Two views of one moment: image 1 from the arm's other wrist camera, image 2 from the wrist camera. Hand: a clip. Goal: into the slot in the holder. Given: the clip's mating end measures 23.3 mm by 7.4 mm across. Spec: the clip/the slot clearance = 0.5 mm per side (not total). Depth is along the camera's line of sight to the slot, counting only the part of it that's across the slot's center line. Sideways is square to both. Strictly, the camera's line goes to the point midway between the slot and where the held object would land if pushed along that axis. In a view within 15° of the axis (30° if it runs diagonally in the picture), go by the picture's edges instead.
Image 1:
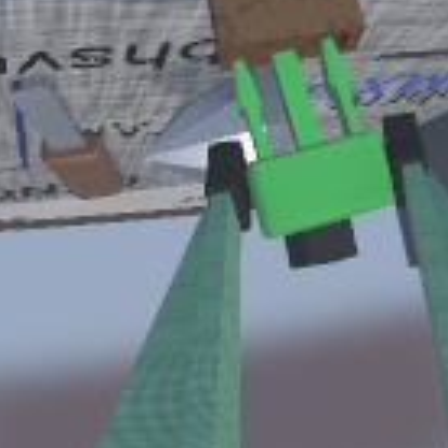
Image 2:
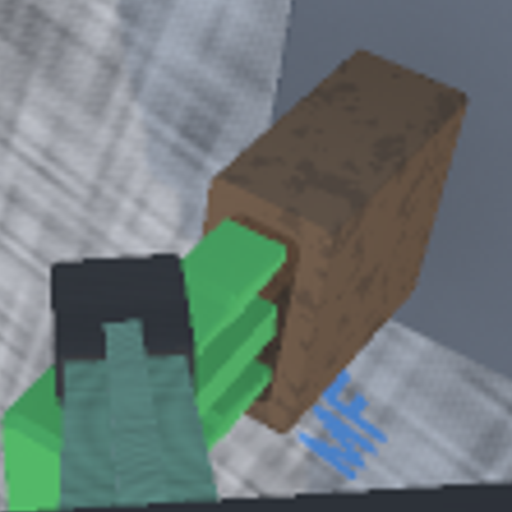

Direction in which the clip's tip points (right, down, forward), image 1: [-0.27, -0.92, 0.27]
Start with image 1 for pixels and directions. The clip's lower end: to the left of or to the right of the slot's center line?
Left
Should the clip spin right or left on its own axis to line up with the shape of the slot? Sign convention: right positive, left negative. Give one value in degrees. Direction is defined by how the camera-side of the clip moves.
1
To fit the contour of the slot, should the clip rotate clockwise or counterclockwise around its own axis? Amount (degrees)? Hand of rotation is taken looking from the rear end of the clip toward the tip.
Clockwise, 1 degree
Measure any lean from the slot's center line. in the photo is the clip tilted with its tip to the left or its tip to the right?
left
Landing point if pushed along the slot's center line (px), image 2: [253, 297]
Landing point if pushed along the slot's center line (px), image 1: [280, 51]
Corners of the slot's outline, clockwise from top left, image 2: [231, 208], [302, 243], [268, 407], [205, 373]
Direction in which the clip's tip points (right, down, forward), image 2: [0.61, -0.60, 0.52]
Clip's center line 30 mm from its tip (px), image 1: [323, 193]
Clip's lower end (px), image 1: [281, 55]
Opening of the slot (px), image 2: [250, 312]
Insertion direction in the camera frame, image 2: [0.60, -0.54, 0.58]
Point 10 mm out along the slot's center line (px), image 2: [200, 363]
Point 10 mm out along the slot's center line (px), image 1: [299, 94]
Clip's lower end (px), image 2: [247, 303]
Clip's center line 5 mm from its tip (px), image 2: [221, 331]
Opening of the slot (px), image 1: [290, 49]
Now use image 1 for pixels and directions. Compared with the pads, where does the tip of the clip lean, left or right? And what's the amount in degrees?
Left, 8 degrees
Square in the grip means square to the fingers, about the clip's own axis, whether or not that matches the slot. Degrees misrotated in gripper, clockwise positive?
+10°
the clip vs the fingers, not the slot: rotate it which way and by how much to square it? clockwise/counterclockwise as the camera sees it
counterclockwise, 10°
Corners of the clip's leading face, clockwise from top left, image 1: [232, 62], [331, 37], [328, 50], [233, 74]
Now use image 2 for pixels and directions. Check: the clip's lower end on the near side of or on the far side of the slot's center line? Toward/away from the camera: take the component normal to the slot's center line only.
Near side
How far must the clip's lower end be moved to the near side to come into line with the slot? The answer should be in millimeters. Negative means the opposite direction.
-1.9
